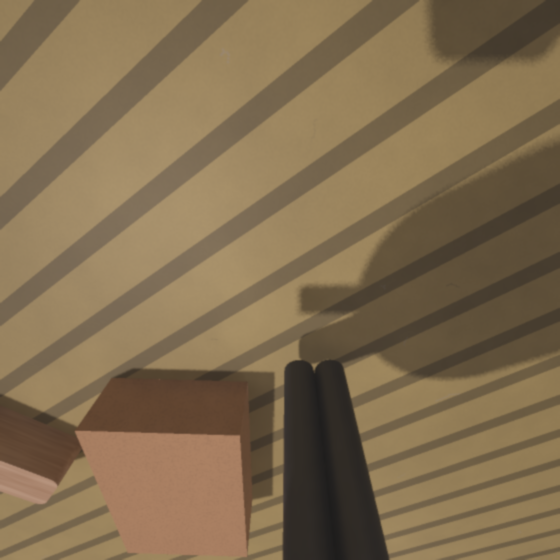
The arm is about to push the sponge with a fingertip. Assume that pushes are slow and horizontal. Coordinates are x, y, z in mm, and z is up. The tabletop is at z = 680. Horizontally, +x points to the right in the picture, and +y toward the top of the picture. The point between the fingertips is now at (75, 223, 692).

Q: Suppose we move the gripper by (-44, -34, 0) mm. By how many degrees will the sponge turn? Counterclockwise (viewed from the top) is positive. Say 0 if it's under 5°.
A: 21

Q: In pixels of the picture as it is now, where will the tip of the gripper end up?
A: (212, 429)

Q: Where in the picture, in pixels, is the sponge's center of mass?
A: (183, 473)

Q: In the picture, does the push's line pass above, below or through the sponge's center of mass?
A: Above it

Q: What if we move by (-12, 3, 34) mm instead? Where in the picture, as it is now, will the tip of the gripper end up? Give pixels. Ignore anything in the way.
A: (284, 450)

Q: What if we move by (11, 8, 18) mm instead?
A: (352, 397)

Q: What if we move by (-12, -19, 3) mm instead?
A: (282, 413)

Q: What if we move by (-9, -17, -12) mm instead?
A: (290, 382)
